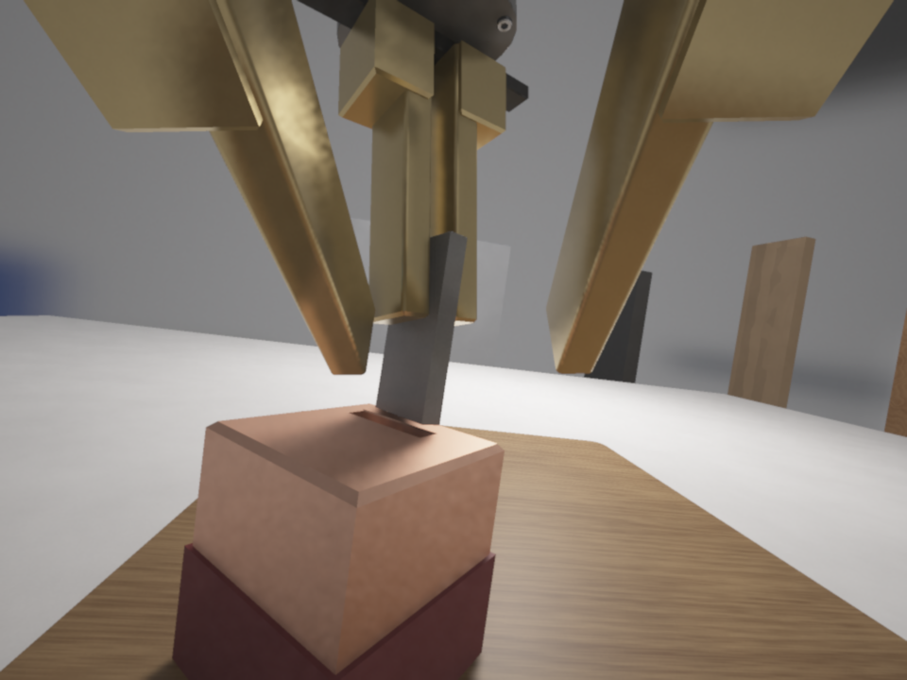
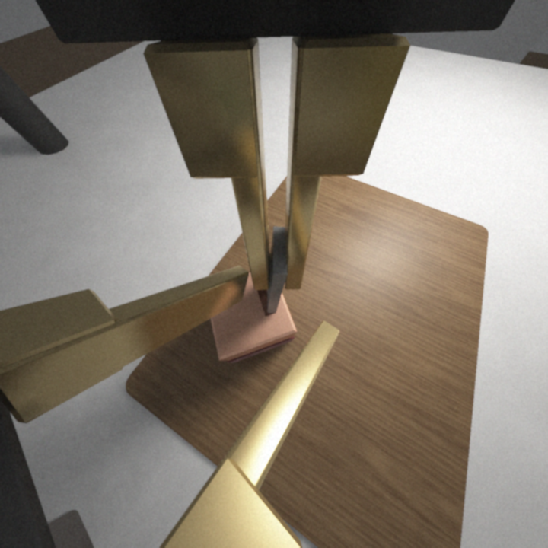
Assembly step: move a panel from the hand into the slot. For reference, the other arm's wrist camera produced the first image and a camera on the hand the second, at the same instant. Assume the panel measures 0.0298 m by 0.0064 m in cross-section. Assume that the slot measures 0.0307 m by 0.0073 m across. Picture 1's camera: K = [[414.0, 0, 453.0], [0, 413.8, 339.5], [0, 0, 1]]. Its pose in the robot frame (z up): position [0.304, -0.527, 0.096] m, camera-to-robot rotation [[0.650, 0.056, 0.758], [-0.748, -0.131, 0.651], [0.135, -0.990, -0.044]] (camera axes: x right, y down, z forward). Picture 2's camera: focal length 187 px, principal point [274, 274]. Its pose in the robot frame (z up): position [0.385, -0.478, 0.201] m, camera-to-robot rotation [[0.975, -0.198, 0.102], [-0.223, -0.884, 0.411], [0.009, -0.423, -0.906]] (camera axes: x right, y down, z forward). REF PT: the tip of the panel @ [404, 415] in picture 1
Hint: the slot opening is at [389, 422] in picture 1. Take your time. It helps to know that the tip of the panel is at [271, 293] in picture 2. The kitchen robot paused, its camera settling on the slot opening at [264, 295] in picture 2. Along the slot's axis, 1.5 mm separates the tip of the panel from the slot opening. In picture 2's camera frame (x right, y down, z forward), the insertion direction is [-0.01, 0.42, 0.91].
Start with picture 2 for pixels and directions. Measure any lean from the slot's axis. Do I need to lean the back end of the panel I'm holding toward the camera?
Yes.
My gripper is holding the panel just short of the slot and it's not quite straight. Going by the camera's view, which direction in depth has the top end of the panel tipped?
Away from the camera
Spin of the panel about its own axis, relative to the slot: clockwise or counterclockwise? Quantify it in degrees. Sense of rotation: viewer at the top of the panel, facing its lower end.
19.2° clockwise
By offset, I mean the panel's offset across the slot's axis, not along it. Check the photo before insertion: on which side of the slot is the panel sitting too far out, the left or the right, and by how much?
The right, 6 mm
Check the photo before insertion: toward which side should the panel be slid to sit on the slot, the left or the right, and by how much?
The left, 6 mm
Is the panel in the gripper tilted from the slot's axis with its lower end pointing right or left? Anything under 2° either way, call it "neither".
left
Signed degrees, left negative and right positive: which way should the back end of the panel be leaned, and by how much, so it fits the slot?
-4.4°
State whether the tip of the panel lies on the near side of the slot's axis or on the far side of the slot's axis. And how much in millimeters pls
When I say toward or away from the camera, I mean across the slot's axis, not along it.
1 mm to the far side
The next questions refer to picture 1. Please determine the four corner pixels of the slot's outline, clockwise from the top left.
[346, 411], [363, 409], [435, 433], [419, 437]
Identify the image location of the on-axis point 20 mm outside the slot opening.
[397, 357]
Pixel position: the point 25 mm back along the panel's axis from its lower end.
[416, 338]
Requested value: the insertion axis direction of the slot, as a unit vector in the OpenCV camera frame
[-0.14, 0.99, 0.04]
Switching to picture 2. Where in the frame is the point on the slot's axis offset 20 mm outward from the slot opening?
[262, 286]
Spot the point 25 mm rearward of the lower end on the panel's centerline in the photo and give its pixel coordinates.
[274, 278]
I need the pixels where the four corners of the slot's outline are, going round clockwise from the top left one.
[253, 279], [262, 277], [275, 312], [265, 316]
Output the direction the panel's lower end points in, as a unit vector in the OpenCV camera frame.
[-0.08, 0.49, 0.87]
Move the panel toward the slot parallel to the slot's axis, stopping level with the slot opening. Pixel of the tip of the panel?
[271, 294]
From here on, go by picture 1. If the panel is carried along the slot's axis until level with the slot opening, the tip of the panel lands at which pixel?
[404, 420]
